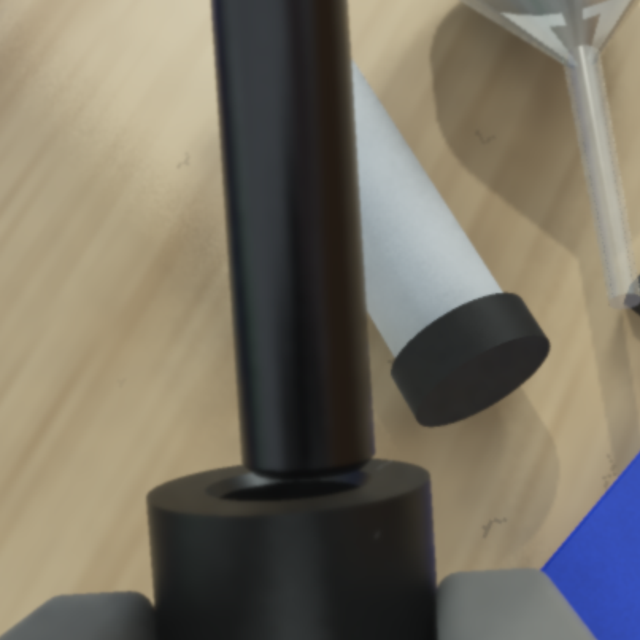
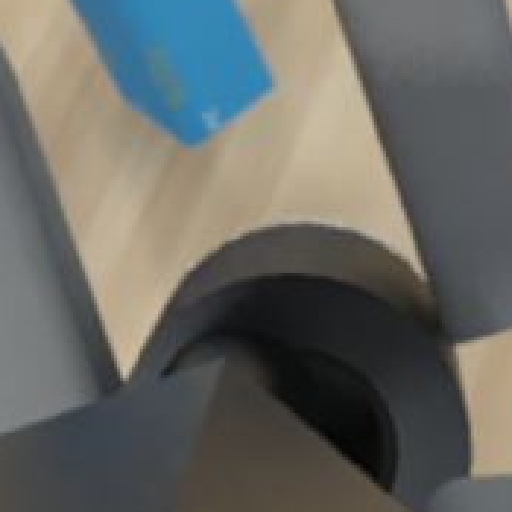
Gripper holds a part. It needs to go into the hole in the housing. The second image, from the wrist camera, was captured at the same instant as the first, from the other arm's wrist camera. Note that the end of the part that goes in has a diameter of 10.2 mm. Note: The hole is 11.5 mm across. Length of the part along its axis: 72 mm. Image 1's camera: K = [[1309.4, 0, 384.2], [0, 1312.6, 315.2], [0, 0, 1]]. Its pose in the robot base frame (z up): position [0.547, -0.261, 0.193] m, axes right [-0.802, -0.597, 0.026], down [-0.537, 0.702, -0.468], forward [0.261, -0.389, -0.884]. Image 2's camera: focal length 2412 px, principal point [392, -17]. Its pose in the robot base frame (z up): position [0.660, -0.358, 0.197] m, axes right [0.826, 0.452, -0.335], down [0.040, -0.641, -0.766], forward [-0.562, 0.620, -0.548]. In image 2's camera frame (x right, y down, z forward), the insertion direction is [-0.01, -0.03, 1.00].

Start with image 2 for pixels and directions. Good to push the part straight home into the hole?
No. Move the part 0.3 cm right and 0.3 cm down in the image. Then guide it straight in.

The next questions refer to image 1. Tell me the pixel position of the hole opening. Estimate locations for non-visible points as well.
[289, 483]

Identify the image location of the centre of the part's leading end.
[309, 468]

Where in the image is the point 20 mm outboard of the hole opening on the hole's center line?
[271, 230]

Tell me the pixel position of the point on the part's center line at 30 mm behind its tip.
[283, 70]

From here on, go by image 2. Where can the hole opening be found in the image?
[291, 453]

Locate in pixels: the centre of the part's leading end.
[237, 408]

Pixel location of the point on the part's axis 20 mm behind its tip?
[214, 486]

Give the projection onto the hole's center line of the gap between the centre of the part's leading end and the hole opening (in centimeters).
0.2 cm

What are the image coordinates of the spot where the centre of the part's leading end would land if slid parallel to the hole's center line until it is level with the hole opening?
[239, 402]

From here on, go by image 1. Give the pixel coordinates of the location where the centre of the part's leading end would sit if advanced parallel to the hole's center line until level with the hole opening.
[310, 492]
